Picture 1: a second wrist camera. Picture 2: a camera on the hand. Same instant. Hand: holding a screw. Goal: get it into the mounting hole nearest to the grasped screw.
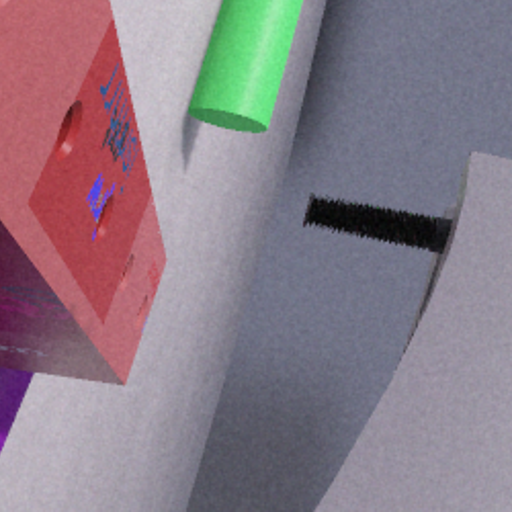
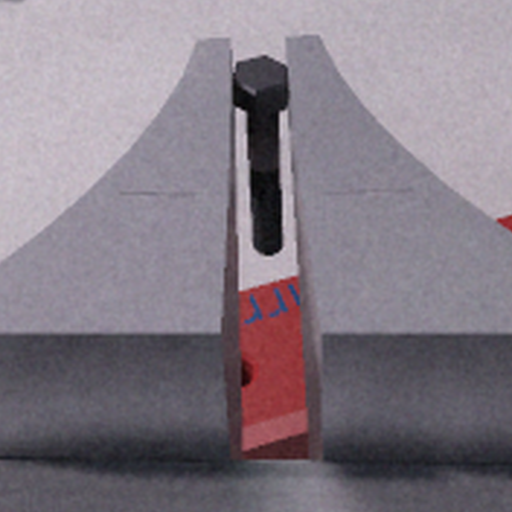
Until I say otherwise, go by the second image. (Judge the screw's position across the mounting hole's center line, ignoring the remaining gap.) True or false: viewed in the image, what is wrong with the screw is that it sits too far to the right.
True

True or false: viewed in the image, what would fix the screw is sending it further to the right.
False

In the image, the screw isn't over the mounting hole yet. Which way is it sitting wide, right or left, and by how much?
Right, 4 mm
